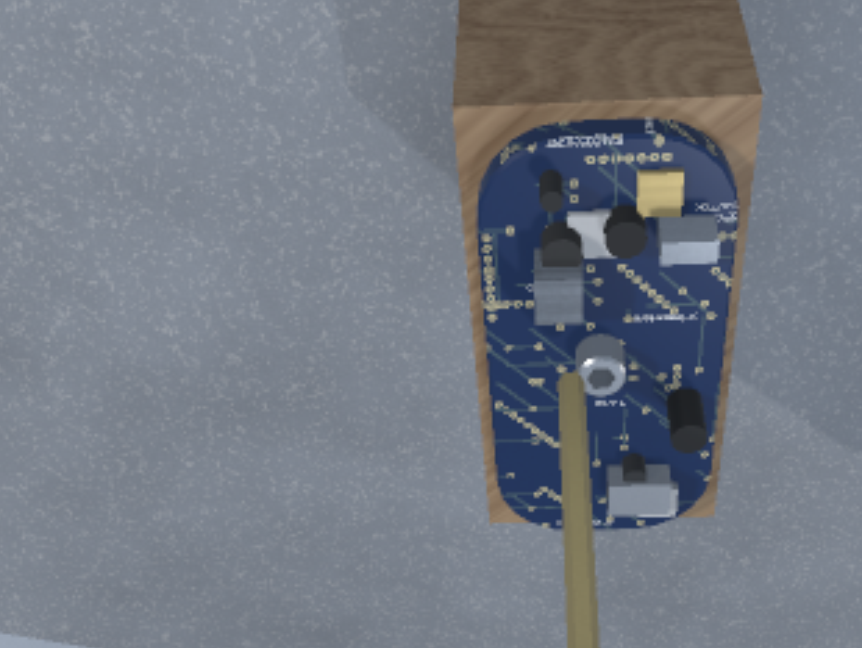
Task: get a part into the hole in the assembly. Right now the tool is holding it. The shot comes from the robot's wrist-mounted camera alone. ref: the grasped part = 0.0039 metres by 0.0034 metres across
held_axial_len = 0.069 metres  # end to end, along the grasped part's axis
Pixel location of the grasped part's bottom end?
(571, 380)

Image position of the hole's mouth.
(601, 378)

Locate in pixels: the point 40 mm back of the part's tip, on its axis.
(580, 588)

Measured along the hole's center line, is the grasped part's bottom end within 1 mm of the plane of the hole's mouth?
no

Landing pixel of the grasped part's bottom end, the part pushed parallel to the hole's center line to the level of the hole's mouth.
(570, 368)

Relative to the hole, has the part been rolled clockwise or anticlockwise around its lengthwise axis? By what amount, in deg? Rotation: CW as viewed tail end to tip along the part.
Unclear from this view: somewhere between 10 deg clockwise and 22 deg anticlockwise. A closer look or another angle would help.

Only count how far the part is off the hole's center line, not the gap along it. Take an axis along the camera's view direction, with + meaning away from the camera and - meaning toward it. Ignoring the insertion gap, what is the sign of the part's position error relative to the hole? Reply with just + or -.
-
